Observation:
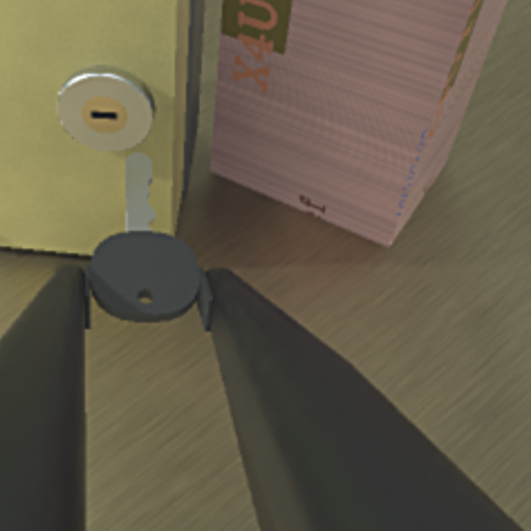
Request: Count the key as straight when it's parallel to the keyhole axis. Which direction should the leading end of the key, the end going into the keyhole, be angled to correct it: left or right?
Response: right

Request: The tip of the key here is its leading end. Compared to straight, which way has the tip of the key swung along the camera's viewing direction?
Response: Away from the camera

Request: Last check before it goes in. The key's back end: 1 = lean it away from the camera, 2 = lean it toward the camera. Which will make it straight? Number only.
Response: 1

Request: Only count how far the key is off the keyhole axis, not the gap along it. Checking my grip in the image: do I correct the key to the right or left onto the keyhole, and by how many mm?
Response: Left, 12 mm

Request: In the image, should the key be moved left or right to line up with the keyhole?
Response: Left

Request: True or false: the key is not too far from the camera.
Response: True
